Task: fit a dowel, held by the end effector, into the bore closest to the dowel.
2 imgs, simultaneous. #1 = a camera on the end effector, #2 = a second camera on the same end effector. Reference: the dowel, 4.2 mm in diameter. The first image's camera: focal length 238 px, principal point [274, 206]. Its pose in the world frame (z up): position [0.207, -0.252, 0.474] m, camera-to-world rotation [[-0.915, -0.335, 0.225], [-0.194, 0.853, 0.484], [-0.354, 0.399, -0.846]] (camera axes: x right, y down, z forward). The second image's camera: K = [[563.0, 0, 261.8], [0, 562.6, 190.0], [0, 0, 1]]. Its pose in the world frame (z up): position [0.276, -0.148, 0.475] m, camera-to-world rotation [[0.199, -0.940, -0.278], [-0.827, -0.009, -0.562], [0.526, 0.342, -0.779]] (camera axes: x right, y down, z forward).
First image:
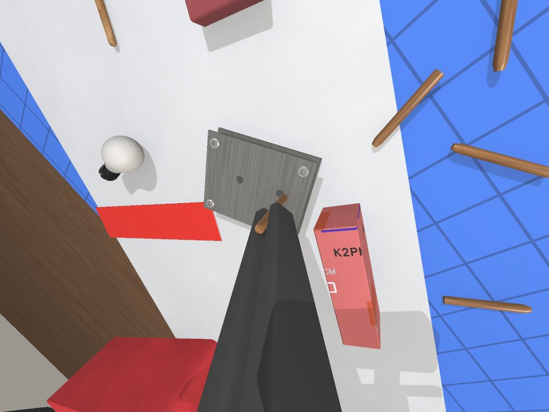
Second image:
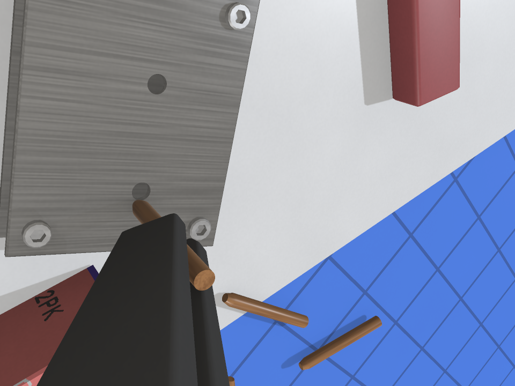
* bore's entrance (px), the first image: [279, 193]
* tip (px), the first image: [285, 196]
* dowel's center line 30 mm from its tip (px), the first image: [263, 223]
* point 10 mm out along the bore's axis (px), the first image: [273, 200]
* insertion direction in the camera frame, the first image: [0.35, -0.40, 0.85]
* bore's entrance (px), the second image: [141, 191]
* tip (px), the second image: [137, 205]
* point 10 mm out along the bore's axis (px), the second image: [158, 207]
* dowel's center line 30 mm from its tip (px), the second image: [192, 266]
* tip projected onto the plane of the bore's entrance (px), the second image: [137, 204]
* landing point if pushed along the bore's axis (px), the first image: [285, 196]
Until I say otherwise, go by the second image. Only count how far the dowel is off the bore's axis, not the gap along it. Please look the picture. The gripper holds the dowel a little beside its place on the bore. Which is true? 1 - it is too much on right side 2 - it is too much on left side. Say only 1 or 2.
2
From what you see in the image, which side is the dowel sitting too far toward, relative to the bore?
The left
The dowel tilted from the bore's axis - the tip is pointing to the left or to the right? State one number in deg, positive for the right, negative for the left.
1.1
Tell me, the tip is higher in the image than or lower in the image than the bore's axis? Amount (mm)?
lower, 3 mm
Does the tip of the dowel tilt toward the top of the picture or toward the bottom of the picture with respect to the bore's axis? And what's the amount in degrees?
up, 0.9°
